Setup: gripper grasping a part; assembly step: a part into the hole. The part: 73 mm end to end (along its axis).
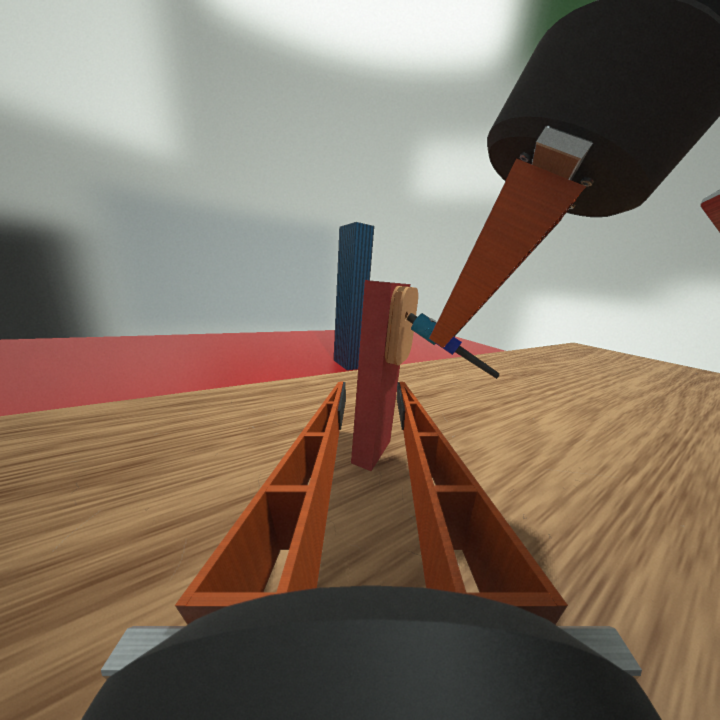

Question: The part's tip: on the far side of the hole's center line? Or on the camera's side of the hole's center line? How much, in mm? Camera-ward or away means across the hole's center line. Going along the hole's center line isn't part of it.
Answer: Unclear from this view: somewhere between 8 mm to the camera's side and 5 mm to the far side. A closer look or another angle would help.

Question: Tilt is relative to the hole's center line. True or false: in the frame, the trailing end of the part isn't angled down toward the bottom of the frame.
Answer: False

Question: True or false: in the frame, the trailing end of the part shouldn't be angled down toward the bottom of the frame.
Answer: True
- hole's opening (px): [406, 316]
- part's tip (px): [409, 316]
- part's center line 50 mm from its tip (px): [467, 355]
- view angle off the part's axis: 76°
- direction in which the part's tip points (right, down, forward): [-0.76, -0.59, 0.27]
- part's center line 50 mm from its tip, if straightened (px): [481, 326]
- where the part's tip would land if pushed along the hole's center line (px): [405, 315]
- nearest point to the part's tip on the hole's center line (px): [410, 316]
